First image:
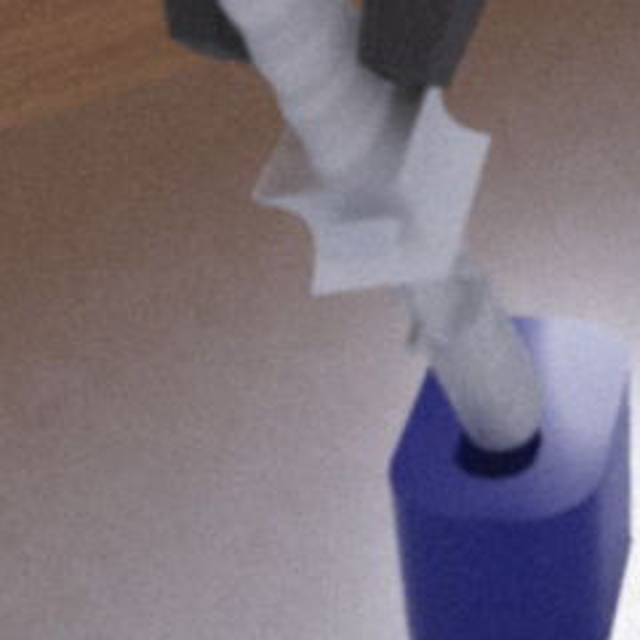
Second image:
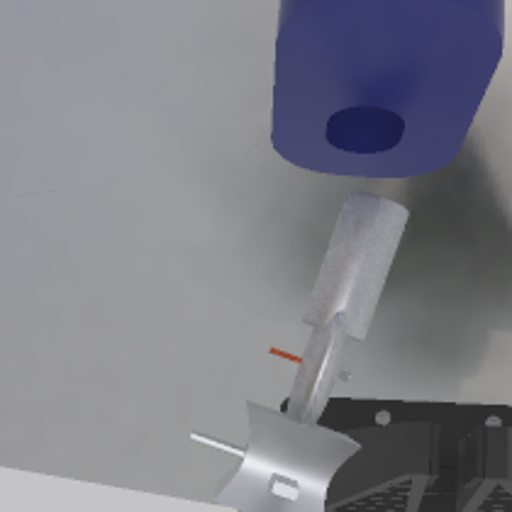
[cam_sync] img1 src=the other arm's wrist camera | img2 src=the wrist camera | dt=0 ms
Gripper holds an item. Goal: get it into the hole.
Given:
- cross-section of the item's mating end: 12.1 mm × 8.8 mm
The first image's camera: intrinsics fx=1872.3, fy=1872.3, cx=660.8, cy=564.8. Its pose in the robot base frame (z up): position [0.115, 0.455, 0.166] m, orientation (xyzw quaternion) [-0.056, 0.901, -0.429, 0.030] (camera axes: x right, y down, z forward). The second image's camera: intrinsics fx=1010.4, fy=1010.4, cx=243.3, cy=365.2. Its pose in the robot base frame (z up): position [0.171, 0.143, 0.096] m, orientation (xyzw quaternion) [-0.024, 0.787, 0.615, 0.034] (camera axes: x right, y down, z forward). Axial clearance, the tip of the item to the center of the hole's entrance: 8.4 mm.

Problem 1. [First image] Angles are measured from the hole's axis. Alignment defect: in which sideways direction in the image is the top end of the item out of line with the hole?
Left
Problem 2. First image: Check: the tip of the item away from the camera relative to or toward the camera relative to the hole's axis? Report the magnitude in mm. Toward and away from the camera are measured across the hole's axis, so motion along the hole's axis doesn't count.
Toward, 5 mm
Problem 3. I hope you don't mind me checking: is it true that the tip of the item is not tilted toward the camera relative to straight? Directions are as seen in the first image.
Yes
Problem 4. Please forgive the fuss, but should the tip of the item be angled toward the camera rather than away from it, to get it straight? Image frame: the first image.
Yes
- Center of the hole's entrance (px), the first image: [498, 446]
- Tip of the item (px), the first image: [509, 414]
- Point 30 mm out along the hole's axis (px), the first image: [482, 232]
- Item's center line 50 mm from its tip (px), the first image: [331, 80]
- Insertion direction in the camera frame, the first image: [0.01, 0.78, 0.63]
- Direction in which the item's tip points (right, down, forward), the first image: [0.29, 0.61, 0.74]
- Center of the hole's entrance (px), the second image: [364, 131]
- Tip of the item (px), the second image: [377, 204]
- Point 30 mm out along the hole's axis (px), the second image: [352, 342]
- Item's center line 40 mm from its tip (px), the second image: [281, 474]
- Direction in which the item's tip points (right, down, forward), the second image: [0.34, -0.94, 0.00]
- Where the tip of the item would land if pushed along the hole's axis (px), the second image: [380, 148]
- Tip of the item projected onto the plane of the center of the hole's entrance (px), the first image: [513, 471]
